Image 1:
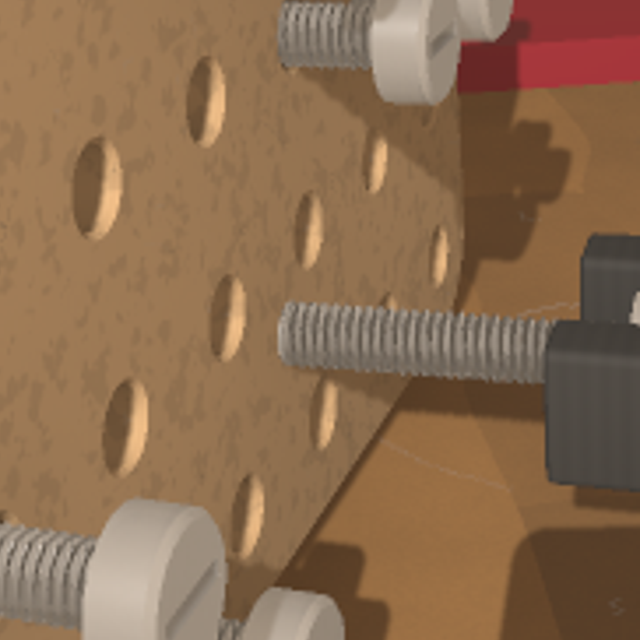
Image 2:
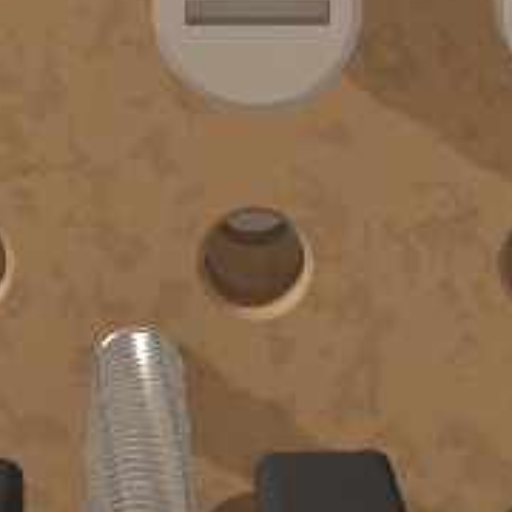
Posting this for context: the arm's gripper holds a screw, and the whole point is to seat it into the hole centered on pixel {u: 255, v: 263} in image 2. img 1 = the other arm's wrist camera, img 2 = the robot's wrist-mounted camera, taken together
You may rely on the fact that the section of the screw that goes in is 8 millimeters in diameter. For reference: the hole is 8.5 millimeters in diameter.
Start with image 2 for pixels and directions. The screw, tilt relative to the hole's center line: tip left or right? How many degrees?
Left, 3.5°
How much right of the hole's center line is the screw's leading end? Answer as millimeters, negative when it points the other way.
-9.3
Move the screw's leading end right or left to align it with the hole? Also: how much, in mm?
Right, 9.3 mm
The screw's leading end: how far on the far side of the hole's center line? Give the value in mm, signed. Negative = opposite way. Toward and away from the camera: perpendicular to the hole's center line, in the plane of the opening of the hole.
+9.8
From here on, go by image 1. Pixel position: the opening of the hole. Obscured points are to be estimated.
[308, 230]
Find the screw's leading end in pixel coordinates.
[287, 332]
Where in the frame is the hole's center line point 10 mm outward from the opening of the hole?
[385, 236]
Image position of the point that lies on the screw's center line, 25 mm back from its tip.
[492, 347]
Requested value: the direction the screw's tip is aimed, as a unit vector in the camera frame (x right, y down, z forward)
[-0.95, -0.03, 0.31]
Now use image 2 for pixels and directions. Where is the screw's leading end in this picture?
[137, 368]
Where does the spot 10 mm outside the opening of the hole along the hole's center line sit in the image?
[256, 306]
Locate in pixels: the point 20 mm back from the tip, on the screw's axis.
[138, 476]
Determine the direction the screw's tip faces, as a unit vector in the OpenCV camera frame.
[-0.04, -0.14, 0.99]
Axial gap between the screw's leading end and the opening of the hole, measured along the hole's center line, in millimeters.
0.4 mm
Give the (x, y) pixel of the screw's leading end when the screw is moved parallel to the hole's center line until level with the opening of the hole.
[137, 366]
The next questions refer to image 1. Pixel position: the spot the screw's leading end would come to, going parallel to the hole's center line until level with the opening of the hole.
[284, 332]
